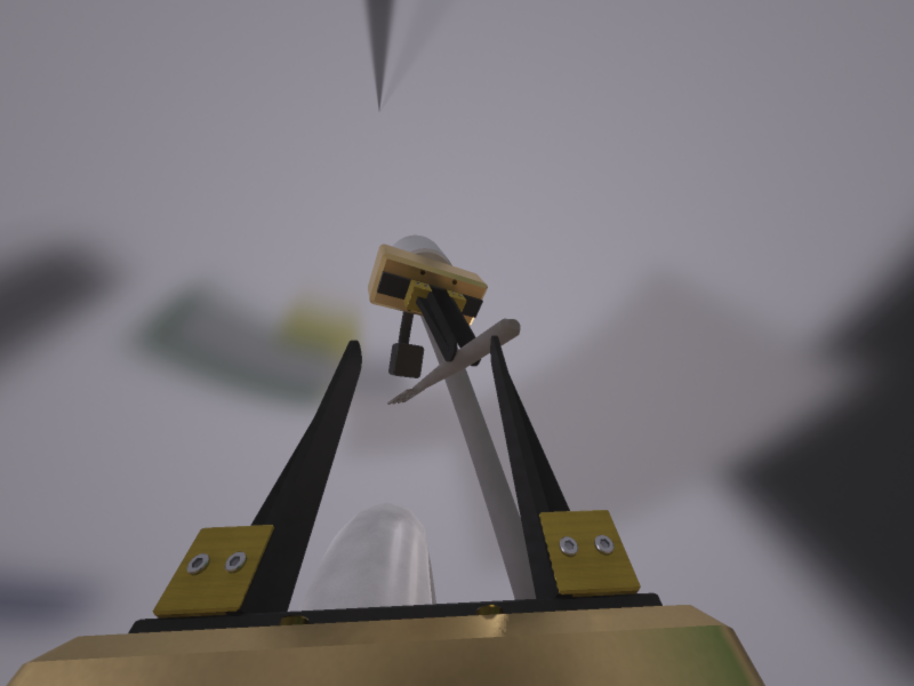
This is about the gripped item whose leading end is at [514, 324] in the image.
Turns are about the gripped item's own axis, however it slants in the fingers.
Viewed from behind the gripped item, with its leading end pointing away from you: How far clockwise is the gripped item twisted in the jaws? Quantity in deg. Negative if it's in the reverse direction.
17
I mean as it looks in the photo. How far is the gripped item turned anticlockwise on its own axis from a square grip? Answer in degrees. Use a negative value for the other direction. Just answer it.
17
